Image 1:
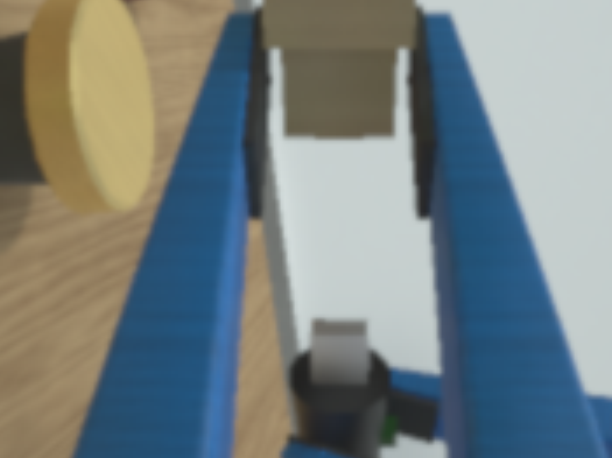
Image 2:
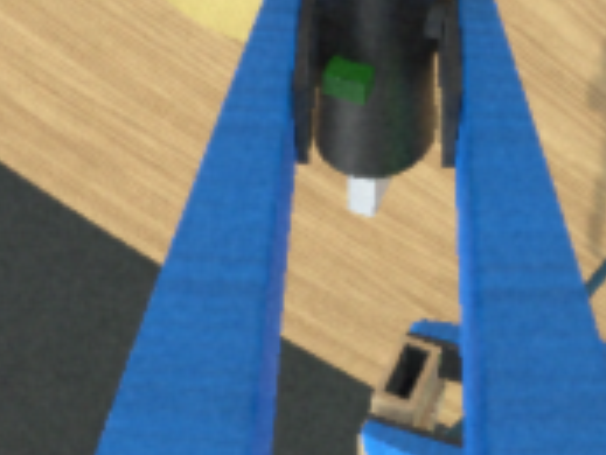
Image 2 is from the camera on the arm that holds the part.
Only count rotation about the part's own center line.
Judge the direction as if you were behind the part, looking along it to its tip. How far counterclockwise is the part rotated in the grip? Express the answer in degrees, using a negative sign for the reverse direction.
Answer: -19.2

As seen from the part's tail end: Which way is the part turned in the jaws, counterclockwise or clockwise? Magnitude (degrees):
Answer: 19.2° clockwise
